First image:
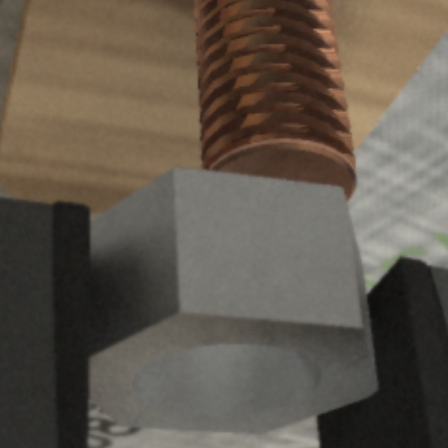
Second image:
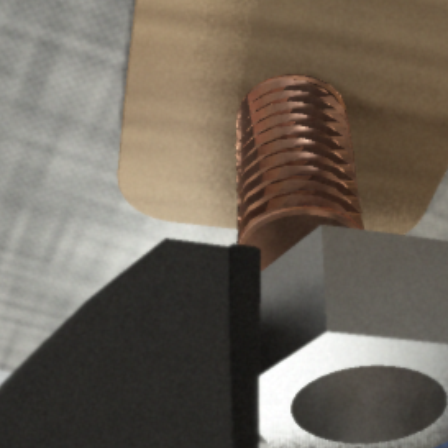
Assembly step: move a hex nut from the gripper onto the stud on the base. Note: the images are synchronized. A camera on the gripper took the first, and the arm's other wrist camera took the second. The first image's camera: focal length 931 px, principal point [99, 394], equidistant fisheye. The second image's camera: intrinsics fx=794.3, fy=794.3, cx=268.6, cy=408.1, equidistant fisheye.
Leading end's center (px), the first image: [219, 249]
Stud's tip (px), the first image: [280, 191]
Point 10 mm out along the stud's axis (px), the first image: [289, 312]
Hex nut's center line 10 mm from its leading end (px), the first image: [227, 380]
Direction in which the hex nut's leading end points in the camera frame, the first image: [0.00, -0.93, 0.37]
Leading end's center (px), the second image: [360, 304]
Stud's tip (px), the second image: [302, 256]
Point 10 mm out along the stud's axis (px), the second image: [308, 348]
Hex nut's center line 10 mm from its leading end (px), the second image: [368, 405]
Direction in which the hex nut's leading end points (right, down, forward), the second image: [0.00, -0.87, 0.49]
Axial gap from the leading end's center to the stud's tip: 5.3 mm
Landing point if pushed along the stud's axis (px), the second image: [355, 258]
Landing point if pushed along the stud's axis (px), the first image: [216, 186]
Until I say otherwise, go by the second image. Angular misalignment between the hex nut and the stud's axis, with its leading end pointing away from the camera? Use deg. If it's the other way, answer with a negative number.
-1
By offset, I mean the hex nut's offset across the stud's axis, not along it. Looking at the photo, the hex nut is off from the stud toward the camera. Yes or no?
No
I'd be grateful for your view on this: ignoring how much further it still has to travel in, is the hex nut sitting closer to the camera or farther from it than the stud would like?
farther
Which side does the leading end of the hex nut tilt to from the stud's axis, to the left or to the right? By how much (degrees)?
Right, 1°
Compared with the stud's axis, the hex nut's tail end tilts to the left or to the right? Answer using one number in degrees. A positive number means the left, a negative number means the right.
1
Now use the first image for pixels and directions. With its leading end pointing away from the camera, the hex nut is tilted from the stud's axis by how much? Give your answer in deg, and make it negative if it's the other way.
1
